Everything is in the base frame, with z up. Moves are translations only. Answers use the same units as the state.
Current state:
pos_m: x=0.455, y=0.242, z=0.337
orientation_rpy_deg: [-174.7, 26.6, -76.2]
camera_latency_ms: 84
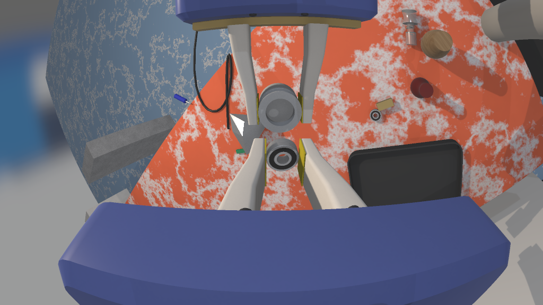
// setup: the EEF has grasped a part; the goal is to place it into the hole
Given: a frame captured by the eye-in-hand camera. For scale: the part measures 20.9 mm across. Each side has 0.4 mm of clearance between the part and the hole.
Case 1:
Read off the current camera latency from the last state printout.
84 ms
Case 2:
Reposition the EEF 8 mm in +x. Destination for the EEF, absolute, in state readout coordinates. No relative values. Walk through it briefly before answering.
Now at x=0.455, y=0.242, z=0.337
Move by x=0.008, y=0.000, z=0.000
x: 0.455 + 0.008 = 0.463
y: 0.242 + 0.000 = 0.242
z: 0.337 + 0.000 = 0.337
Final answer: x=0.463, y=0.242, z=0.337
